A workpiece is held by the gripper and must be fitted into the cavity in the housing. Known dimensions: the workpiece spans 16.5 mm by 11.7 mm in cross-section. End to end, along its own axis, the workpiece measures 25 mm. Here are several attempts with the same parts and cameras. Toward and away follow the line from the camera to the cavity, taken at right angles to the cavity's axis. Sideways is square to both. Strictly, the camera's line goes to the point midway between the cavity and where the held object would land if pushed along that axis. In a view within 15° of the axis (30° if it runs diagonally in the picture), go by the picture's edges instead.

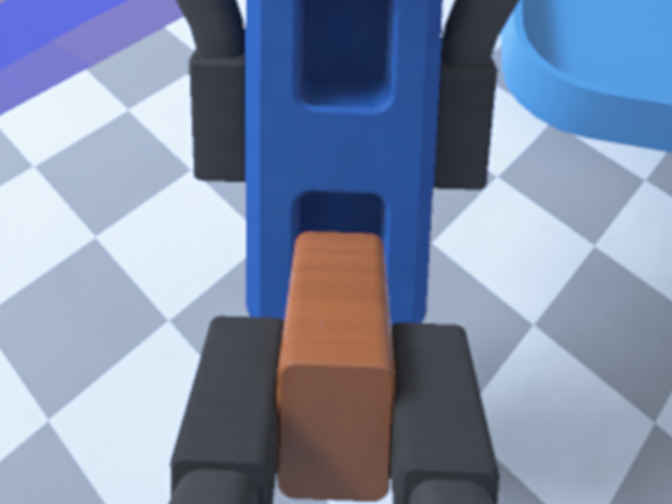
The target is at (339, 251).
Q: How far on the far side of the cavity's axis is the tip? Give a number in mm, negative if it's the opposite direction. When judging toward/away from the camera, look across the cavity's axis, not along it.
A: 0.0

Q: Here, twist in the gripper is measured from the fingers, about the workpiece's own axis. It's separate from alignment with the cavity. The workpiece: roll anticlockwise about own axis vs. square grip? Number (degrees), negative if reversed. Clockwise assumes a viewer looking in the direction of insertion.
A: 0.0

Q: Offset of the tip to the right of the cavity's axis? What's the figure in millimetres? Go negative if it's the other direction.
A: 0.0

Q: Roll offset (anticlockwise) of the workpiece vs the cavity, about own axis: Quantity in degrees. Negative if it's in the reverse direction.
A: 0.0

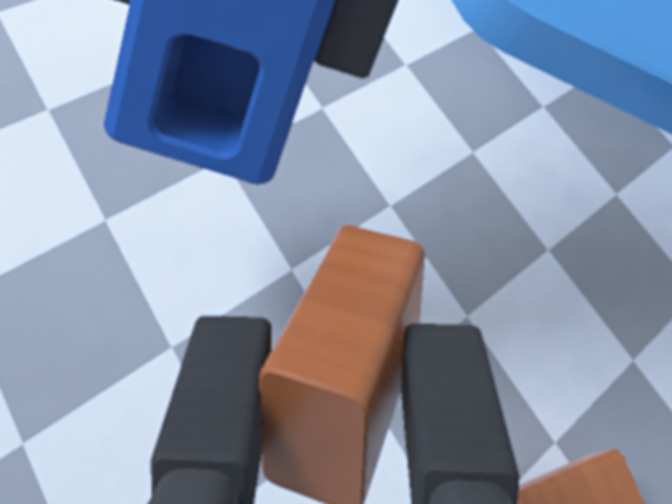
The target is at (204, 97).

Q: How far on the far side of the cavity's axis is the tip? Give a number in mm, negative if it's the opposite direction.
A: +12.0

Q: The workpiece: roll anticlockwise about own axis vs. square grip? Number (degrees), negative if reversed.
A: -0.2

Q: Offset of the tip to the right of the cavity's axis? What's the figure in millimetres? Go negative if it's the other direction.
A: +29.2

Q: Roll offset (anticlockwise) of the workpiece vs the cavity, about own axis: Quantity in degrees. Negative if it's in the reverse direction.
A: +16.5

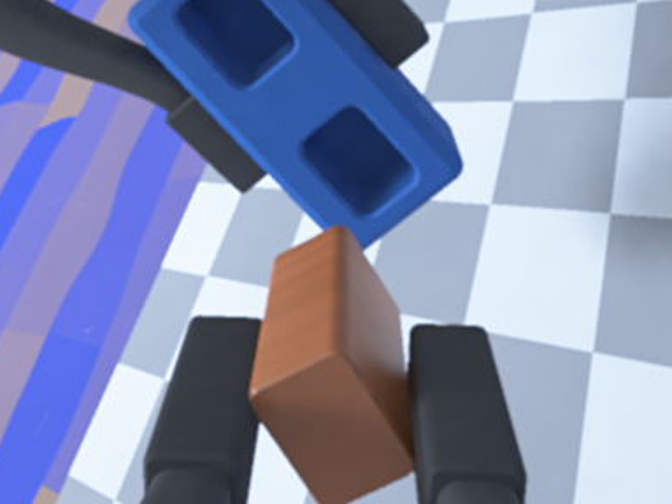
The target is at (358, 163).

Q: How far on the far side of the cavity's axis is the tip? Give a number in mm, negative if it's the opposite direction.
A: +4.9

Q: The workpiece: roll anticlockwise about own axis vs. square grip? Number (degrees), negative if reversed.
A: +31.5

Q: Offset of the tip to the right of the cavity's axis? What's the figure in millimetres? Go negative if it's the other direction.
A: -3.2

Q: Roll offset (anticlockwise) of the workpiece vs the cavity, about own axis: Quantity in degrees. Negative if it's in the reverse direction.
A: -11.1

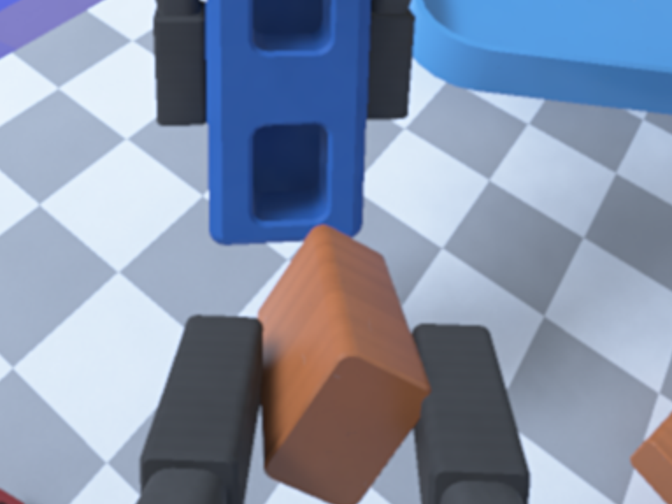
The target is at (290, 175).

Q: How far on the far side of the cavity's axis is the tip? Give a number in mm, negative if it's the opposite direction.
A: +2.2

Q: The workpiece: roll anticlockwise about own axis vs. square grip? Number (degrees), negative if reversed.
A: -31.6

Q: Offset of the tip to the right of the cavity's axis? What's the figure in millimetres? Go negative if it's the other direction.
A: +1.4

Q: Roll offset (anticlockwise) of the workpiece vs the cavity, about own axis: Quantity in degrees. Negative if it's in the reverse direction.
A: -31.6

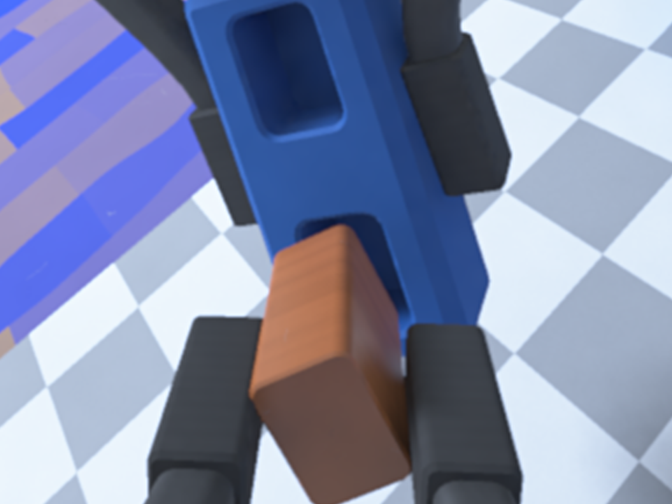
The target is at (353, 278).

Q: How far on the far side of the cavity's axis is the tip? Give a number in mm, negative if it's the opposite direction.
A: -1.4

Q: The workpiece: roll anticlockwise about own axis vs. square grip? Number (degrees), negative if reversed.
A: +27.7

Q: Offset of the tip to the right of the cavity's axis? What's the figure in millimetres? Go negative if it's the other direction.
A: -1.2

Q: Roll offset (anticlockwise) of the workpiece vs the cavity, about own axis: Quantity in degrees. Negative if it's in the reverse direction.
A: +7.3

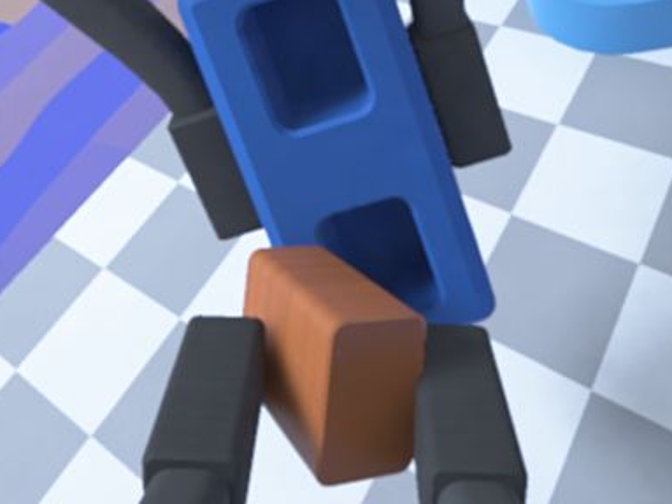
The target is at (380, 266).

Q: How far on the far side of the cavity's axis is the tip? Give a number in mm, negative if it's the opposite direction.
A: +4.3

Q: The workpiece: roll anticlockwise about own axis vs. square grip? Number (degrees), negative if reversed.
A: -4.7

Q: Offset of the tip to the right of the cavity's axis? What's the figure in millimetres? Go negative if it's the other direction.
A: -13.0

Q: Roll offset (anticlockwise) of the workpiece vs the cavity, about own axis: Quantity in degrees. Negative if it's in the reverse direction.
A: -28.2

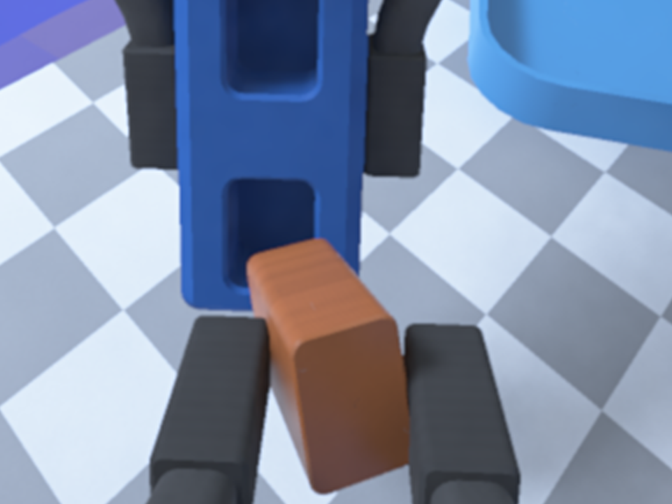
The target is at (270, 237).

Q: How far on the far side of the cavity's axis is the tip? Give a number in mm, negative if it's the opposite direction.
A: +2.8

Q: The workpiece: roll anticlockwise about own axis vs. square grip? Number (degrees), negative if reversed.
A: +10.4

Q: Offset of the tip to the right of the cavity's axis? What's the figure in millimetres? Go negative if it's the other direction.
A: +5.1

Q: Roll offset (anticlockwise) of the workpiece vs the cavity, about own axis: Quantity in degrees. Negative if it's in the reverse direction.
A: +8.5
